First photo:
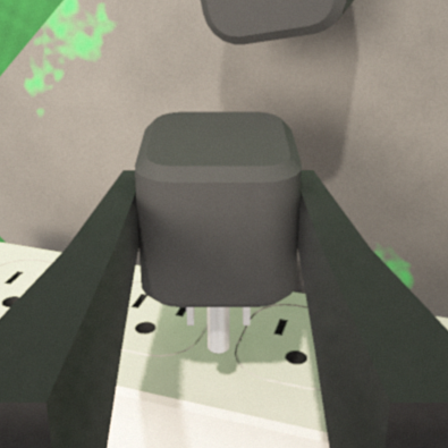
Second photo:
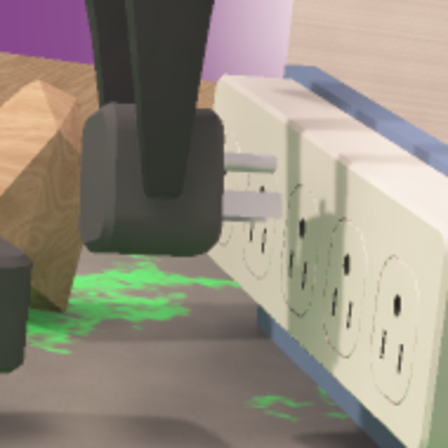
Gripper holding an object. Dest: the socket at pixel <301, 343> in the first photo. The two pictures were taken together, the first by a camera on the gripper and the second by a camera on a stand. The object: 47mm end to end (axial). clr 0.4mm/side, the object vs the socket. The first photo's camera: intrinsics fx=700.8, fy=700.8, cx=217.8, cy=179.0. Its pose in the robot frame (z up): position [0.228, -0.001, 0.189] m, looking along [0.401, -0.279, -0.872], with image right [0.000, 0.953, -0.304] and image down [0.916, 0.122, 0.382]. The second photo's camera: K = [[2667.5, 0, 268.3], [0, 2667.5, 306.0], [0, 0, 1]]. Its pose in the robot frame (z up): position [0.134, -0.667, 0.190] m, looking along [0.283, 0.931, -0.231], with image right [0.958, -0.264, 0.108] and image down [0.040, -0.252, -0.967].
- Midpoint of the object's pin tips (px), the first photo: [218, 331]
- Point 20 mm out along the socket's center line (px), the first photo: [305, 274]
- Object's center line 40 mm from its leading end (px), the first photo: [218, 166]
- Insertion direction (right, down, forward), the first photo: [0.00, 0.92, 0.40]
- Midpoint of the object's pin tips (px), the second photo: [274, 187]
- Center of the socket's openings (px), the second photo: [299, 250]
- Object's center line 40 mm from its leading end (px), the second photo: [118, 179]
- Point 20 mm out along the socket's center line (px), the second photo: [225, 246]
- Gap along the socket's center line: 1.33 cm
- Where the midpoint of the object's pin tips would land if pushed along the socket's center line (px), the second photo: [325, 190]
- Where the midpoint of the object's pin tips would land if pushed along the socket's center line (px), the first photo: [218, 379]
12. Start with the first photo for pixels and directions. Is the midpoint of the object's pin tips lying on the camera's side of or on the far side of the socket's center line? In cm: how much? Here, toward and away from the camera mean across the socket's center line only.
Camera's side, 1.51 cm
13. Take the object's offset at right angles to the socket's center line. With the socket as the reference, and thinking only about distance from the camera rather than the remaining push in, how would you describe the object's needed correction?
Further from the camera
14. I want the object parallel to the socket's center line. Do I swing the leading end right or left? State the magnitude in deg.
0 degrees
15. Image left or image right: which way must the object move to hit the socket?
Image right
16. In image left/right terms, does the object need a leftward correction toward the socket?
No
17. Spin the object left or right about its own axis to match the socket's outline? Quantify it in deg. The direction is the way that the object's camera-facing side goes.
Left, 18 degrees
